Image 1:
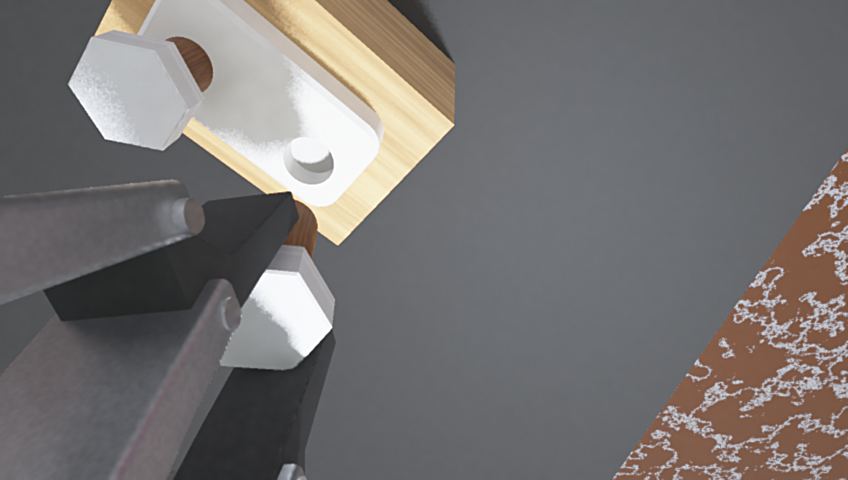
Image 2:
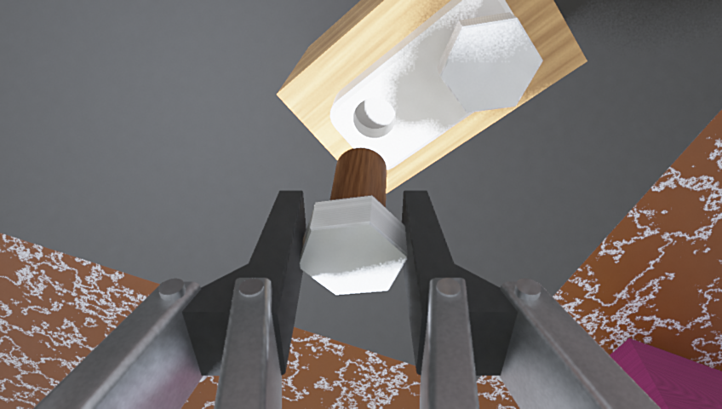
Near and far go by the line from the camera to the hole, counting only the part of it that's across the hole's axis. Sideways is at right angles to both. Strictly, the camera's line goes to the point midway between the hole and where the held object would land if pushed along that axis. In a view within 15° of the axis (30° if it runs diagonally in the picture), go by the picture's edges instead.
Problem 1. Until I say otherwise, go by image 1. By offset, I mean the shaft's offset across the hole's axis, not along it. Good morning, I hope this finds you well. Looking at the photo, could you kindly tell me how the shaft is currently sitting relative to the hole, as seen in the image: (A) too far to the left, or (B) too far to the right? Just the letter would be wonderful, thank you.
B
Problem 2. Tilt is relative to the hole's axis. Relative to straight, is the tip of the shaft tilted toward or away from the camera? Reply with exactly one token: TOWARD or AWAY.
AWAY
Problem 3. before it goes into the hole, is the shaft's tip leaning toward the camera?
no
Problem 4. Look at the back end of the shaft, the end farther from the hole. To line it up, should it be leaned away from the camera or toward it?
Away
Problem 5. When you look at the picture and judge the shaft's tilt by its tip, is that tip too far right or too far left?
The tip is too far left.
